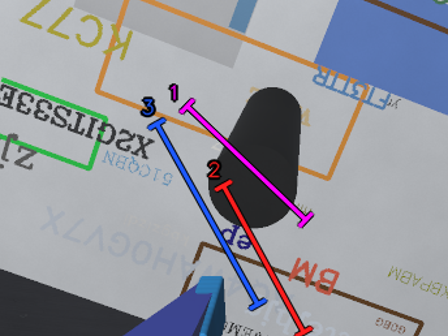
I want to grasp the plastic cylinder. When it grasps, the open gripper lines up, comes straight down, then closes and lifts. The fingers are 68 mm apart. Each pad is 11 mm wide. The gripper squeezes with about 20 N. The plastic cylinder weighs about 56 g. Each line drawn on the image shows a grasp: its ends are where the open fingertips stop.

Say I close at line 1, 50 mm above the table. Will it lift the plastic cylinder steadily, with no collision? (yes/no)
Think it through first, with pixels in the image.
Open fingertips: (187, 106) and (305, 219)
Way in: clear.
The fingers overlap it by 46 mm from their tips.
Width at the pads: 26 mm
Once gripped, the pads press on it about 20° from head-on.
Weight: about 56 g
Center of mass: (264, 143), 11 mm horizontally from the middle of where it's gripped
The pads can hold that.
Answer: yes
